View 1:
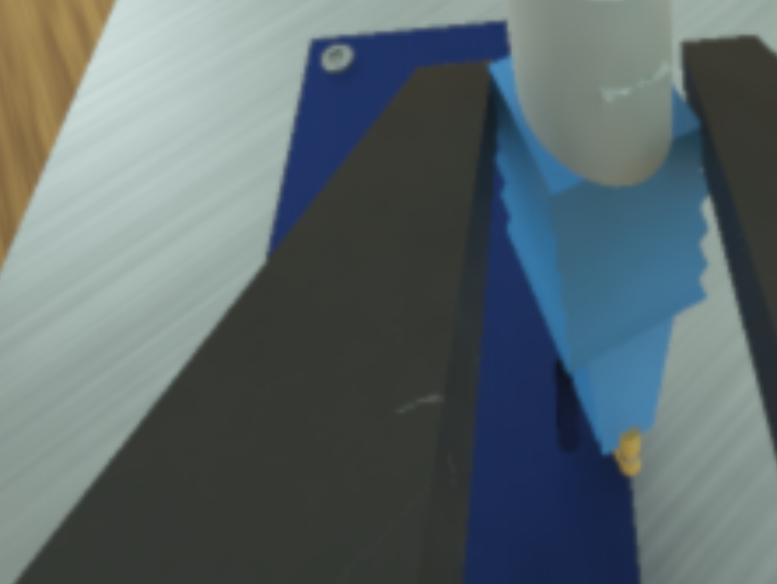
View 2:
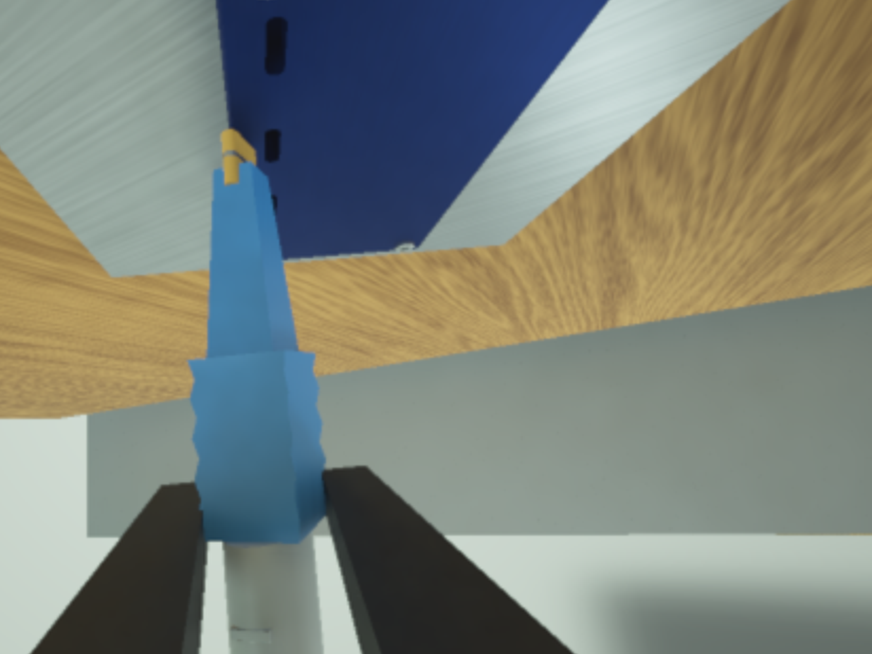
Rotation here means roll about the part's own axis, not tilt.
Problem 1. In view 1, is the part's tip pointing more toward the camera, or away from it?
Away

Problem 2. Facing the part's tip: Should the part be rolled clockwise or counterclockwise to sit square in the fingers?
Counterclockwise

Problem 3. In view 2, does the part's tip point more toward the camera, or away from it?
Away

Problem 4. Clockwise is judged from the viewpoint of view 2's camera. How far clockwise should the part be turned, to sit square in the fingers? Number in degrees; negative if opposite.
21.6

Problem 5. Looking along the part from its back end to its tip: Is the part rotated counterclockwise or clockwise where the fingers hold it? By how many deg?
Counterclockwise, 21.6°
